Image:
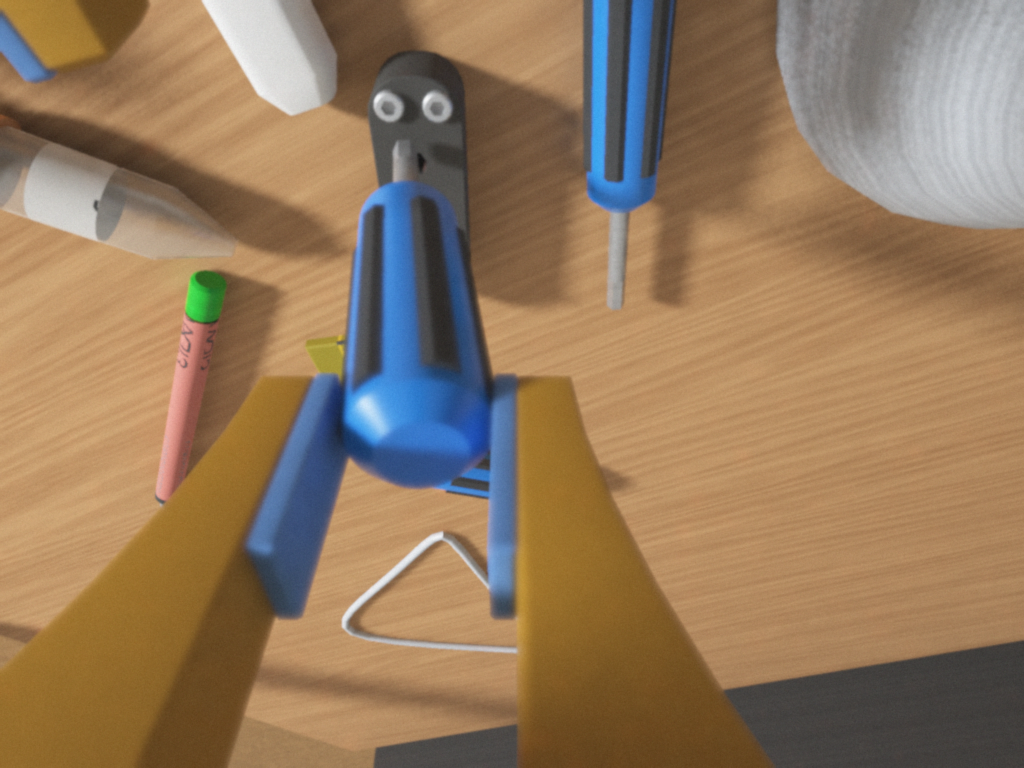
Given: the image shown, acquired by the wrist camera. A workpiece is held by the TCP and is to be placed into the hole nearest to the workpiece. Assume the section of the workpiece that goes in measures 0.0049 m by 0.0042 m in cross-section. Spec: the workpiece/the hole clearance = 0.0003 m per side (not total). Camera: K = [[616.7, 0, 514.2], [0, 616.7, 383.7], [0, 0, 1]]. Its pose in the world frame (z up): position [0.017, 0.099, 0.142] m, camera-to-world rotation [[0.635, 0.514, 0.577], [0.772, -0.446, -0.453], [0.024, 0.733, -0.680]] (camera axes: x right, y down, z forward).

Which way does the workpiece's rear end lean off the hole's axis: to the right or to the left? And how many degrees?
5 degrees right
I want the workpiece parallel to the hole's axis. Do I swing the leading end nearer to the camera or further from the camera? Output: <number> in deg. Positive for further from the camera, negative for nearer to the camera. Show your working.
Leading end at (404, 149)
50 mm back along its center line: (411, 271)
If it were straight, that would be at (373, 303)
The difference has a component of 35.4 px nearer to the camera
At about 5.13 px/mm, that's 35.4 / 5.13 = 6.9 mm
Its rear end leans asin(6.9 / 50) = 8° that way, so its leading end points further from the camera
Answer: -8
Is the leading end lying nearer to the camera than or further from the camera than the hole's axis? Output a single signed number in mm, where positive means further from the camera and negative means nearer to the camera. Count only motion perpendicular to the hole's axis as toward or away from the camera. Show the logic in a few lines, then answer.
Leading end at (404, 149), hole at (415, 163)
Gap along the axis ≈ 3.2 mm
Pushed straight in, it lands at (406, 142)
Its miss has a component of 18.1 px nearer to the camera
Scale that way ≈ 4.32 px/mm
Offset = 18.1 / 4.32 = 4.2 mm
Answer: -4.2
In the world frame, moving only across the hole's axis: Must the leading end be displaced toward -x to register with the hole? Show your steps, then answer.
Move to the right ≈ 2.7 mm, along [0.83, 0.55, 0.00]
Move further from the camera ≈ 4.2 mm, along [0.55, -0.83, 0.00]
x: 2.7 × 0.83 + 4.2 × 0.55 = 4.6 mm
Answer: no
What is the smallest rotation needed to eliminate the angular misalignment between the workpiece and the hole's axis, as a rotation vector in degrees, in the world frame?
[10, 0, 0]
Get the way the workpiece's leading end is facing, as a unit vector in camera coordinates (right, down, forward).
[-0.15, -0.65, 0.75]
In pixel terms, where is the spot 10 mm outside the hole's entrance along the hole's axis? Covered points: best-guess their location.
(411, 187)
